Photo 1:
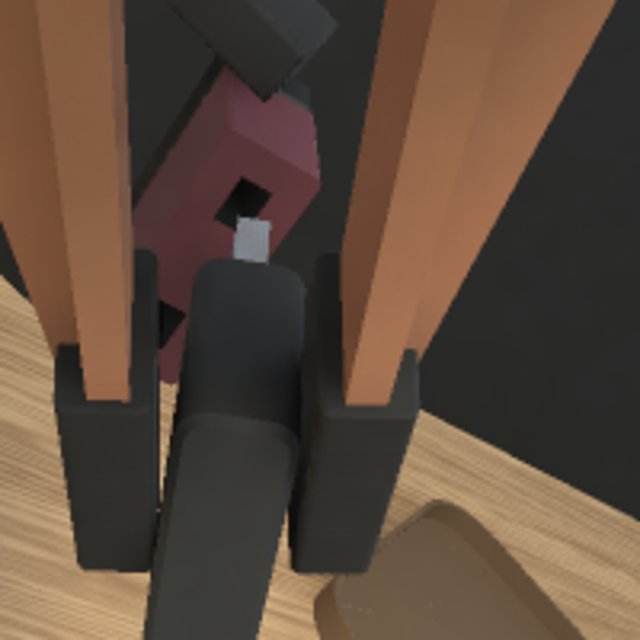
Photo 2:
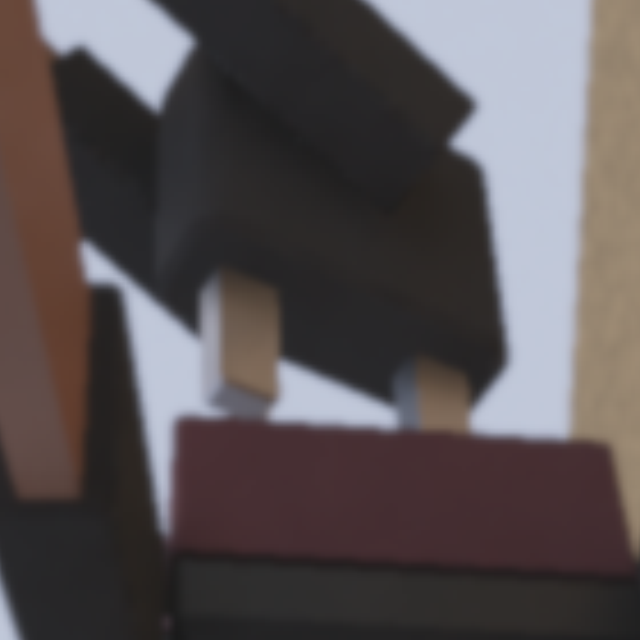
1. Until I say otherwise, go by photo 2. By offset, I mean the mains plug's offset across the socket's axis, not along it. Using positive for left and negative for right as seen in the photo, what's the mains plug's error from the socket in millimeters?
+4 mm

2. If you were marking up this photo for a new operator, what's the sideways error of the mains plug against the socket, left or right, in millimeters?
Left, 4 mm

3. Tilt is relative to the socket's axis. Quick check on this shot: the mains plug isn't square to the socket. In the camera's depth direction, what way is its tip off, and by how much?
Away from the camera, 4.7°

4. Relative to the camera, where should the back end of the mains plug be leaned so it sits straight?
Away from the camera

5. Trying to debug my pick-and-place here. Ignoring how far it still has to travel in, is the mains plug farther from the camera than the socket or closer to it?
Farther
